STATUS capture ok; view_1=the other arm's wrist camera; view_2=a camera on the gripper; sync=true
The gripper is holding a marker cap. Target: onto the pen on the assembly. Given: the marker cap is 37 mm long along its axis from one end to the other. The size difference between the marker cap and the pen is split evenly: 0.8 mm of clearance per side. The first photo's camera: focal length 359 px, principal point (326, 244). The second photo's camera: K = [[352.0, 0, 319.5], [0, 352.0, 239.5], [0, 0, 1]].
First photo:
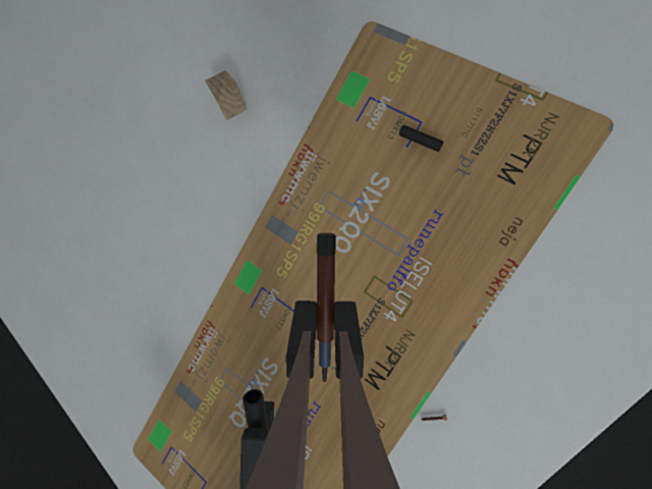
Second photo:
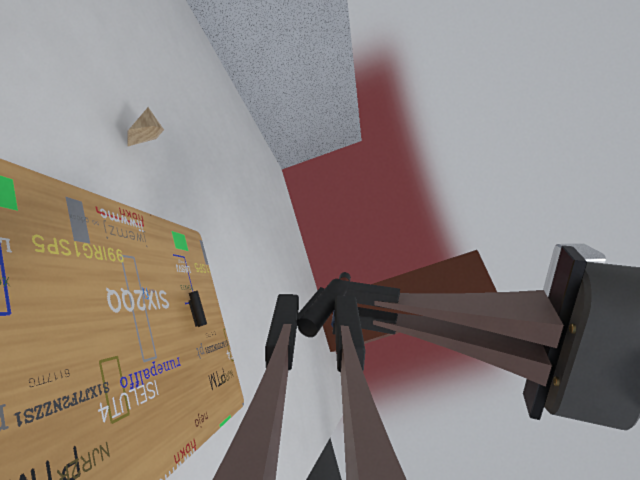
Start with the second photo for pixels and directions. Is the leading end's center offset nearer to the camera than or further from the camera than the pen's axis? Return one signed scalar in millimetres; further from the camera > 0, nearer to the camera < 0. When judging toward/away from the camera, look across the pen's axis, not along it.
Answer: -34.5
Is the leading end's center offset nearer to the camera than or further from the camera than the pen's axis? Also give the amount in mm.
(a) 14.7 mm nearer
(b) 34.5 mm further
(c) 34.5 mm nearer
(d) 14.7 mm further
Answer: c
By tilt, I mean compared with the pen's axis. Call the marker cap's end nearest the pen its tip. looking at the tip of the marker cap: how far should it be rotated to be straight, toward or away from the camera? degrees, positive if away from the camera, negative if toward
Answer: +5.0°
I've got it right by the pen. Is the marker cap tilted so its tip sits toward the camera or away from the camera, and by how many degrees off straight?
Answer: Tip toward the camera, 5.0°
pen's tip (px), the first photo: (324, 381)
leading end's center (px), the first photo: (252, 396)
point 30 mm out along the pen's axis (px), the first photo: (323, 435)
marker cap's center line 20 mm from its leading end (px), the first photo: (257, 424)
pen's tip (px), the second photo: (334, 333)
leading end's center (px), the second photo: (338, 286)
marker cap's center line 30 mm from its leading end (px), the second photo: (314, 318)
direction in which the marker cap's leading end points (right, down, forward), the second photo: [0.41, -0.37, 0.83]
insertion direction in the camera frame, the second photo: [0.15, -0.35, 0.92]
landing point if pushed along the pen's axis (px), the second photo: (340, 280)
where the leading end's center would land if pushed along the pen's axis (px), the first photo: (252, 383)
